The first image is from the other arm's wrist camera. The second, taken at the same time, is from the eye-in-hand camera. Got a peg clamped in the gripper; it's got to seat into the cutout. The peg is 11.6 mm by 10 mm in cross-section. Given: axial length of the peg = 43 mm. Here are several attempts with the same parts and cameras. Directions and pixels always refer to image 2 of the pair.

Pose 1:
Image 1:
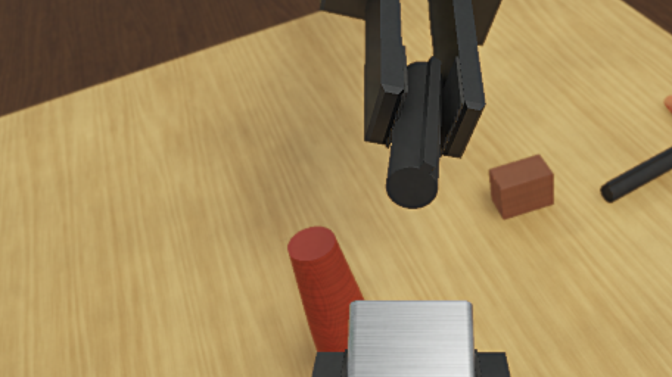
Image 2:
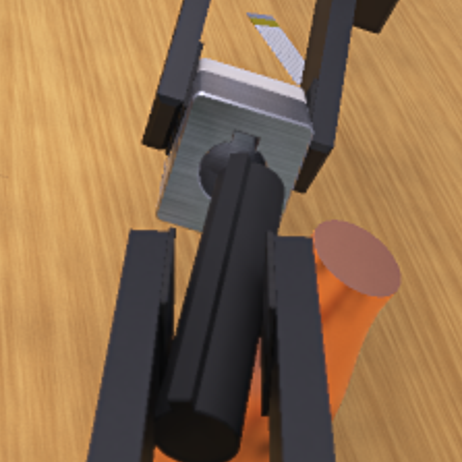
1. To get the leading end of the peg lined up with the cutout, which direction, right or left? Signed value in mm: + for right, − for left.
-3
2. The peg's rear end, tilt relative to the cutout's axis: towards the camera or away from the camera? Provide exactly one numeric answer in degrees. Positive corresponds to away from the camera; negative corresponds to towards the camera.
18.0
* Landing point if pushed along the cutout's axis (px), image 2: [247, 132]

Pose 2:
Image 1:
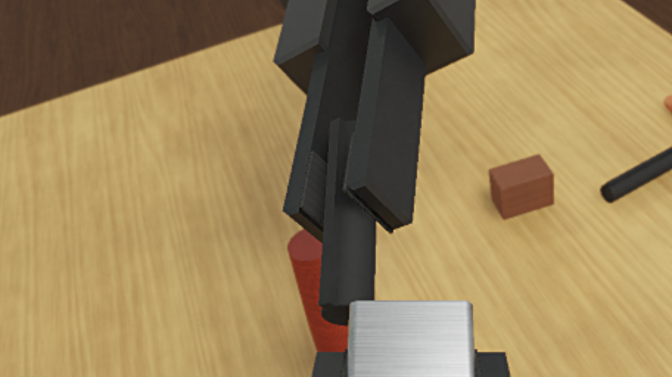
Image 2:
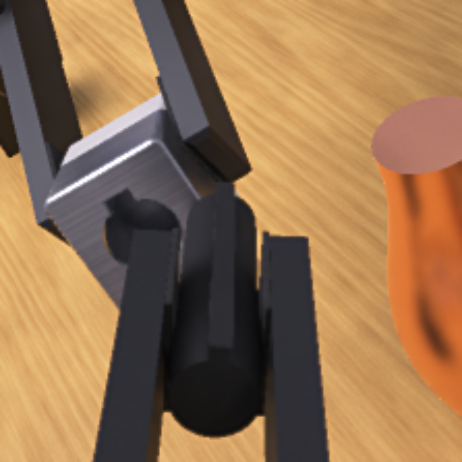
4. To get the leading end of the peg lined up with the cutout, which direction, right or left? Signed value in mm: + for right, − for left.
-11
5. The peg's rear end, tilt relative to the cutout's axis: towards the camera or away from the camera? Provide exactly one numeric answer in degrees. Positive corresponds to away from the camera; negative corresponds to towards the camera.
0.0
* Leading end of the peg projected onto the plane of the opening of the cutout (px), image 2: [221, 213]

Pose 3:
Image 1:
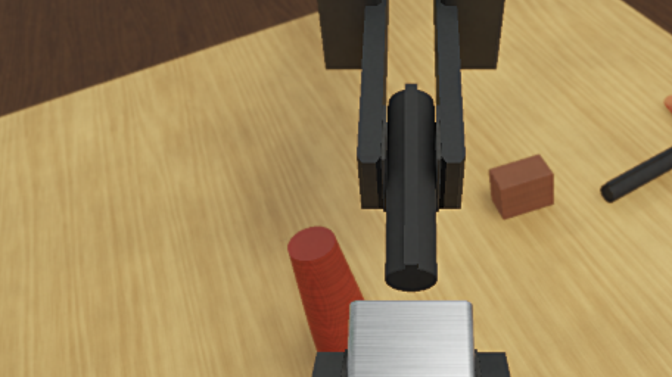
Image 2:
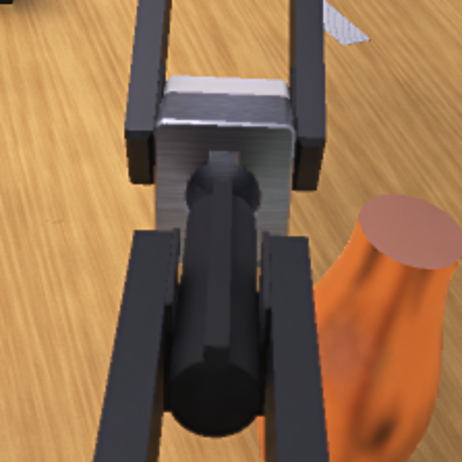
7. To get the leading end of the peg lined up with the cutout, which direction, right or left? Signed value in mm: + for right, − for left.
0
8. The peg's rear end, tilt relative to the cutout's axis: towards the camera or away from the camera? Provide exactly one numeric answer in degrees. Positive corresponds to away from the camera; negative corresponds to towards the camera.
0.0
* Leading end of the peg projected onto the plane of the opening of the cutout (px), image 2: [222, 196]

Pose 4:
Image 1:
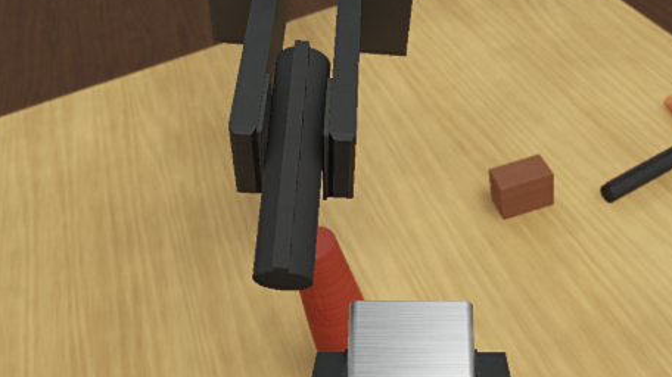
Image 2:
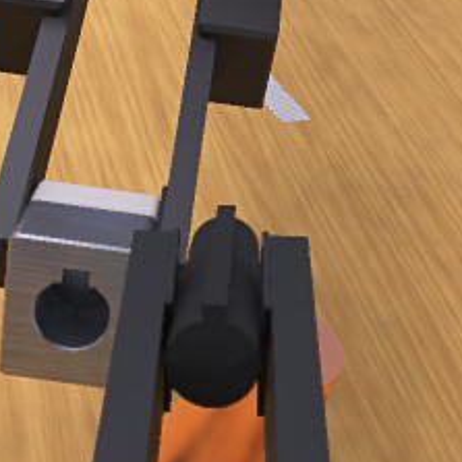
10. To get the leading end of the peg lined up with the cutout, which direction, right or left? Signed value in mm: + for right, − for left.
-20
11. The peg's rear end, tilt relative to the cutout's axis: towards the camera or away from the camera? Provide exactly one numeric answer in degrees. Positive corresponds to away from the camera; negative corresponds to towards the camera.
-8.0
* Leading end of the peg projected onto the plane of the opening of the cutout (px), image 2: [225, 244]

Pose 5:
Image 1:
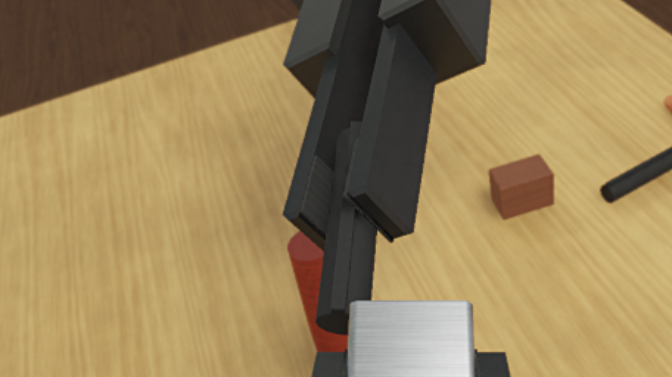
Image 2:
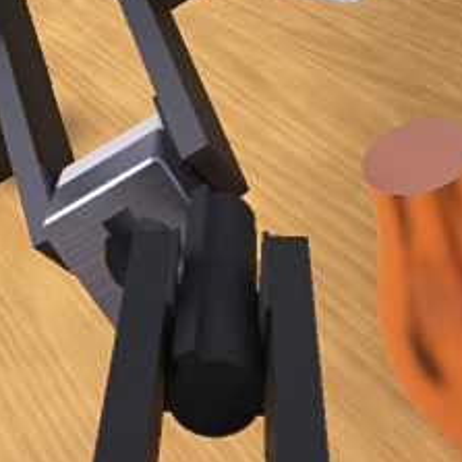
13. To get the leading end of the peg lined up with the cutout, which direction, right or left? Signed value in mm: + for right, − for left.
-11
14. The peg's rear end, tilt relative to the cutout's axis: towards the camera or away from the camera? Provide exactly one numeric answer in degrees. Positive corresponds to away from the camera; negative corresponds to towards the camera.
2.2
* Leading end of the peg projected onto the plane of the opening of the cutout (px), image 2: [221, 220]
